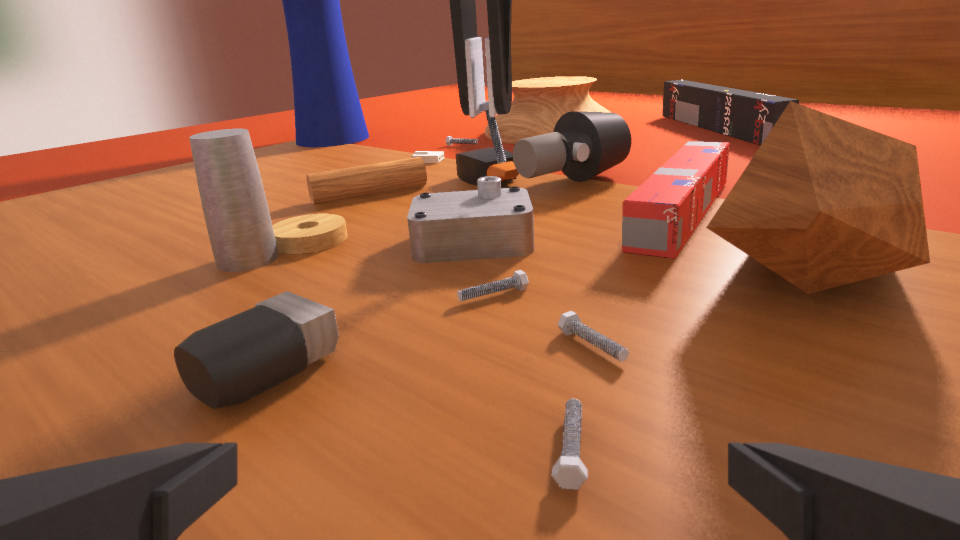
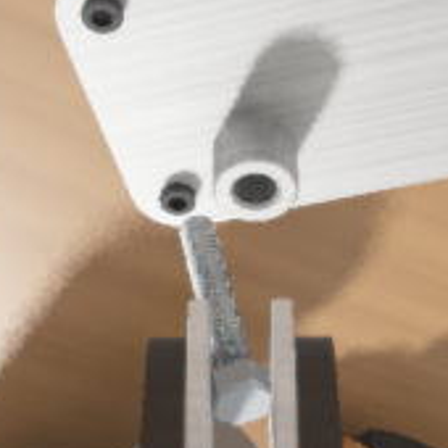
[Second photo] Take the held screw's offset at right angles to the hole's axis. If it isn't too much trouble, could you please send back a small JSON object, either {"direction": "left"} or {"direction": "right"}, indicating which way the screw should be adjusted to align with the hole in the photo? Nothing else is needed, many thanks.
{"direction": "right"}

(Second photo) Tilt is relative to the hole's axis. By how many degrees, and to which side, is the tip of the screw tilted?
11.5° to the left

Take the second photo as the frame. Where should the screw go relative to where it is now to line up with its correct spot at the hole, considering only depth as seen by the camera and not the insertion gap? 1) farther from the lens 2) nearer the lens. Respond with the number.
1

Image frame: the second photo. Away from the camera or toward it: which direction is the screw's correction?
Away from the camera.
